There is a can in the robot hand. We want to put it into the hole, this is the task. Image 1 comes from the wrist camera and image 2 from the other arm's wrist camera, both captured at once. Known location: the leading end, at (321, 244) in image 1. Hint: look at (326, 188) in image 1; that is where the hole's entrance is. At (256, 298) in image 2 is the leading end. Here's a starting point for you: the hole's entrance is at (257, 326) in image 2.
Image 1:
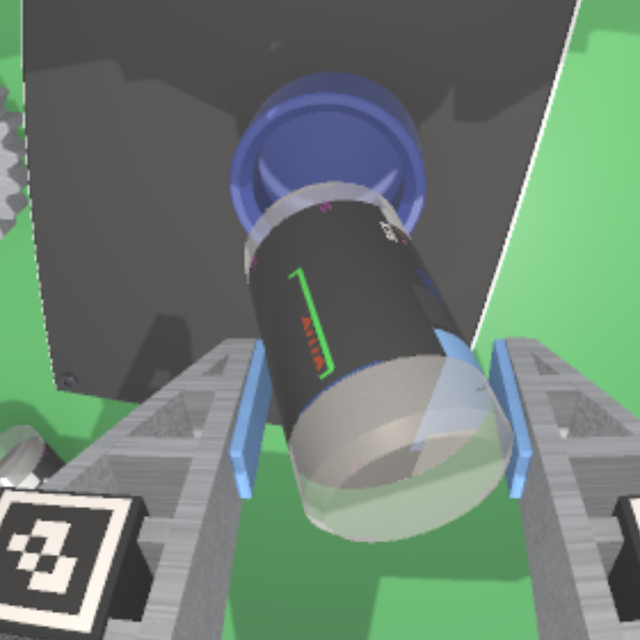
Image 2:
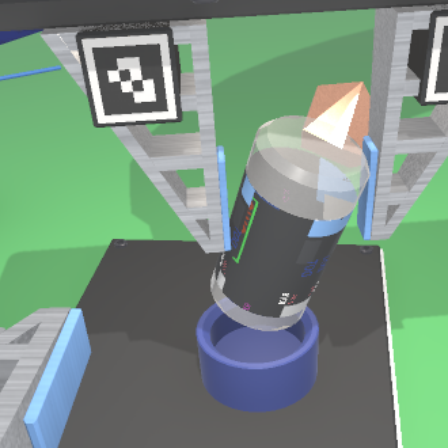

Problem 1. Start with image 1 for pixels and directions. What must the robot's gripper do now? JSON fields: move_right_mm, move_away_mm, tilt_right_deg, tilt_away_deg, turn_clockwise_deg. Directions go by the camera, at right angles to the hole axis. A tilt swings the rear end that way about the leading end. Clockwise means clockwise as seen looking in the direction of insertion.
{"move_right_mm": -0.8, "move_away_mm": -4.3, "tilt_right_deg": -18, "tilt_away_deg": -7, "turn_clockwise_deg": 0}
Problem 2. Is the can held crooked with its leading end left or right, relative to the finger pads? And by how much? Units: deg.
Left, 17 deg
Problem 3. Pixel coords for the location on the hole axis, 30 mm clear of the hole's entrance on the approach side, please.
(311, 272)
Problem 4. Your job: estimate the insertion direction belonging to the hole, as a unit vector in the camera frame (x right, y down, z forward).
[0.02, -0.62, 0.78]
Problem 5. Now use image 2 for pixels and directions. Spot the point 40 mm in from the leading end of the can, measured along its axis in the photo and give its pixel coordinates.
(304, 176)
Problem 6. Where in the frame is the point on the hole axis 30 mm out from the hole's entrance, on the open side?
(253, 235)
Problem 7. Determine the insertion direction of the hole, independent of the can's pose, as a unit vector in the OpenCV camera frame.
[0.04, 0.77, 0.64]
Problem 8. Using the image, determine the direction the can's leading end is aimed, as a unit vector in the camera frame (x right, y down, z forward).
[-0.27, 0.64, 0.72]
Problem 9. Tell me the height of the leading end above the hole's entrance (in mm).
13 mm
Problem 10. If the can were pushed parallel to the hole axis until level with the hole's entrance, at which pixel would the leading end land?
(258, 335)
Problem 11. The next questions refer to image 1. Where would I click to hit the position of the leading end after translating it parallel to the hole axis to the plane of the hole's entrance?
(327, 210)
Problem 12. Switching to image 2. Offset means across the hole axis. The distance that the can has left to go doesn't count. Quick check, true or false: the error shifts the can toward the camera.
True
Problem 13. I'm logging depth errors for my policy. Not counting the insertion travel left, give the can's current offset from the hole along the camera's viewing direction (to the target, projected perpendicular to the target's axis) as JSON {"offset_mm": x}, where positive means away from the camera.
{"offset_mm": -4}
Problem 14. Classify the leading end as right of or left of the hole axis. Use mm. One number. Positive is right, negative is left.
0
